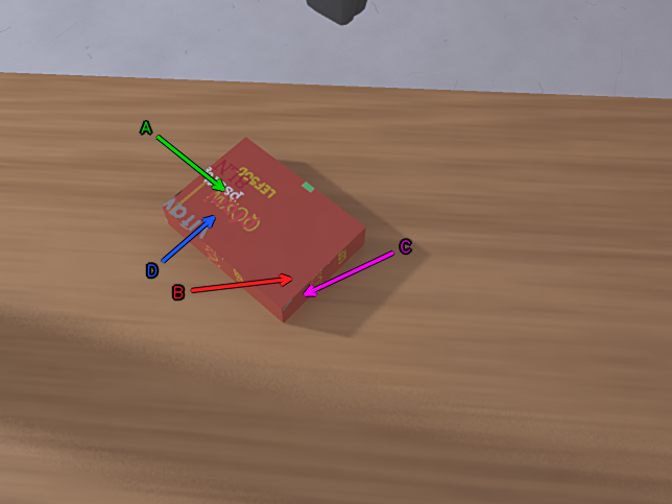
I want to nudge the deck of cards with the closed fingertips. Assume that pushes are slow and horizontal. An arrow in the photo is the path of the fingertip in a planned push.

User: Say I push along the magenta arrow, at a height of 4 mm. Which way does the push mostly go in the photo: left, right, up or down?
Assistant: left

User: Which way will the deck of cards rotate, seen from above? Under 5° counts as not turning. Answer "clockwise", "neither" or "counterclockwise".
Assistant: clockwise
